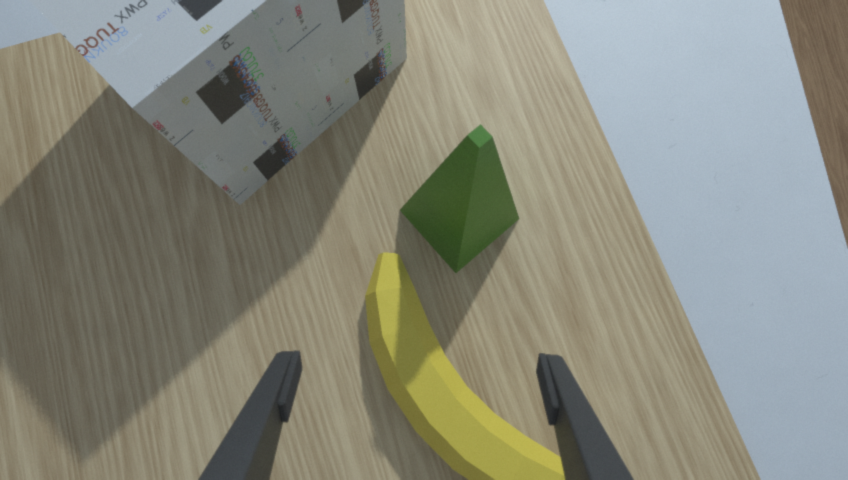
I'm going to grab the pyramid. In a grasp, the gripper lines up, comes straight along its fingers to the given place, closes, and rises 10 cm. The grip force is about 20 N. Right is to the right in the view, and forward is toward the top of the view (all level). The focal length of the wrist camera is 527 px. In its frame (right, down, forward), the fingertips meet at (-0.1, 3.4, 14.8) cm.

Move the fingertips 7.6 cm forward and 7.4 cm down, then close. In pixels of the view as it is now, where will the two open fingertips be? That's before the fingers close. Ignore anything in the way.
(347, 188) and (493, 190)

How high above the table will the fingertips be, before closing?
1.8 cm

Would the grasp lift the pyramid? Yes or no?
No

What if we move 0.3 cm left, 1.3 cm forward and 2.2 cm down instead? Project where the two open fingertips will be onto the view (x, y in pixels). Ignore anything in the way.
(309, 319) and (510, 321)

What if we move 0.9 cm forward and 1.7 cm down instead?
(314, 329) and (524, 332)
